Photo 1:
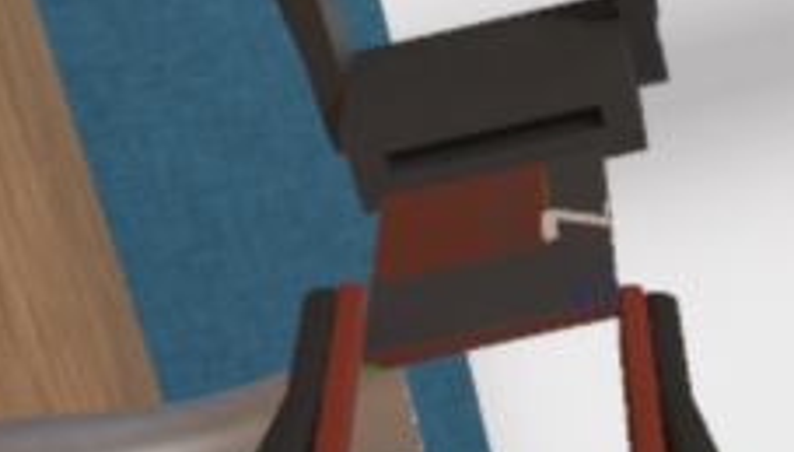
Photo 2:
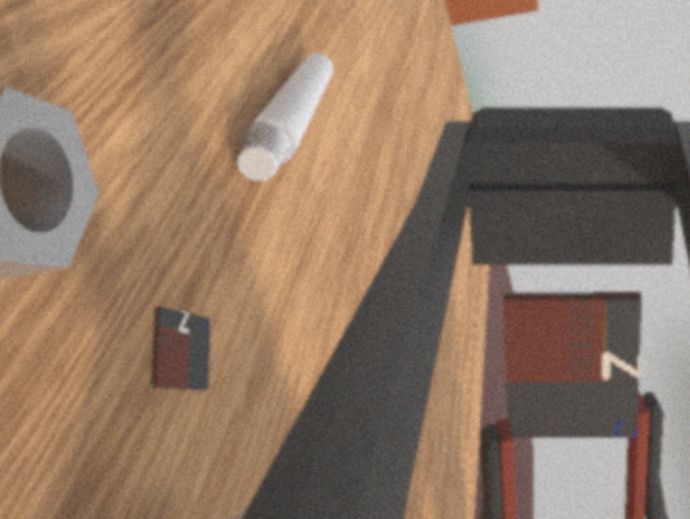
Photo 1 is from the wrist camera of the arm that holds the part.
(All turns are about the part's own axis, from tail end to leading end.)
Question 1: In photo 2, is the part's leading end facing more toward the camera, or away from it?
Toward

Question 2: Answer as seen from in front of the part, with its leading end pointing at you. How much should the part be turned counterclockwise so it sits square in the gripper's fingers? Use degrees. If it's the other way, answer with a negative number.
15

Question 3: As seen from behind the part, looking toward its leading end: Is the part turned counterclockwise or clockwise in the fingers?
Counterclockwise

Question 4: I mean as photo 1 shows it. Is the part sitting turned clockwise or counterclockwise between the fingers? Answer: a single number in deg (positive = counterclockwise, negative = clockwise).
15

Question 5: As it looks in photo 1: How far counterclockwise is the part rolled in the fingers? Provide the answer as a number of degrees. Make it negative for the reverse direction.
15
